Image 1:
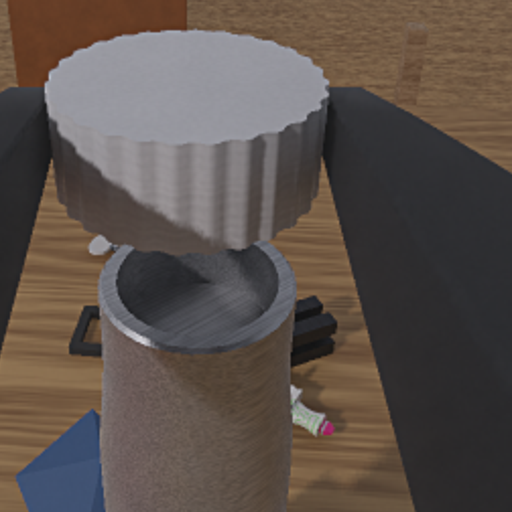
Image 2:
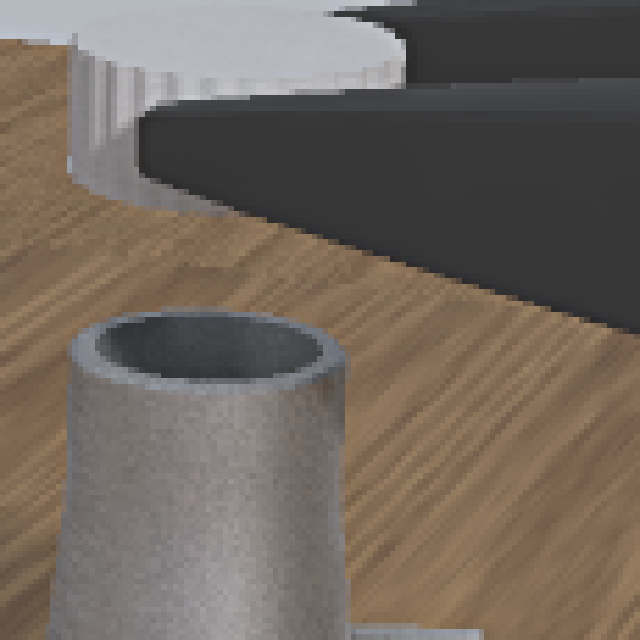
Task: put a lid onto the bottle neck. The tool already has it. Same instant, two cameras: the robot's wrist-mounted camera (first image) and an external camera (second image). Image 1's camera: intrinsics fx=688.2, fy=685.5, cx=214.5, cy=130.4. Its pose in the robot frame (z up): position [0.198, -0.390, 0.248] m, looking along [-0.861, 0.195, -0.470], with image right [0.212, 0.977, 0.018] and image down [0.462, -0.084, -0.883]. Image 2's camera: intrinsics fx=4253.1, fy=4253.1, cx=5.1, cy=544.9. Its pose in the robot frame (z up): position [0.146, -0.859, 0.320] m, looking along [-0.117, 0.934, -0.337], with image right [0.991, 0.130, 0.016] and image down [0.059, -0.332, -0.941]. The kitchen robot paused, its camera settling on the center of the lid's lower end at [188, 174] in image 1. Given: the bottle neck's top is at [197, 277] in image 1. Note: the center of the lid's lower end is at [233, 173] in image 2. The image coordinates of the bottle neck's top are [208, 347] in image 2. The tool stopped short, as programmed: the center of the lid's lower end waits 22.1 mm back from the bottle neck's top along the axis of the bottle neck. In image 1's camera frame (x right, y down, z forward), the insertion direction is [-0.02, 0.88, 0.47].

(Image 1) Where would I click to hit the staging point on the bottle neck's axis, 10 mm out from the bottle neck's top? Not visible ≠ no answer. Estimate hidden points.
[198, 228]

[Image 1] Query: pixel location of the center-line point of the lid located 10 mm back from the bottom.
[188, 114]

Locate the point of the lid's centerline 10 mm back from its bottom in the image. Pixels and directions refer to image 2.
[236, 89]

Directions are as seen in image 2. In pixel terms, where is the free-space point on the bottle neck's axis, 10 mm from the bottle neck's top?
[211, 266]

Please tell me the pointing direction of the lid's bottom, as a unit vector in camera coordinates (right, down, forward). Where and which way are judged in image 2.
[-0.02, 0.94, 0.34]

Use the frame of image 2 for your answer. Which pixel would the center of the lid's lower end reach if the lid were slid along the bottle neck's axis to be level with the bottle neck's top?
[226, 353]

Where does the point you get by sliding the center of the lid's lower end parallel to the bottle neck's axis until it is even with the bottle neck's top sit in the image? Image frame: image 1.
[188, 288]

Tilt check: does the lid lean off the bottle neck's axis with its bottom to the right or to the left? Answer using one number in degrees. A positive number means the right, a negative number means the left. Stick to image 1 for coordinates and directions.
0

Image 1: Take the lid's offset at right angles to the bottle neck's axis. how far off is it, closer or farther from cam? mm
closer, 2.7 mm

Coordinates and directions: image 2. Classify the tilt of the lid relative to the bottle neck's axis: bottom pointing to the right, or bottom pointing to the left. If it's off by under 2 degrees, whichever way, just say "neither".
neither
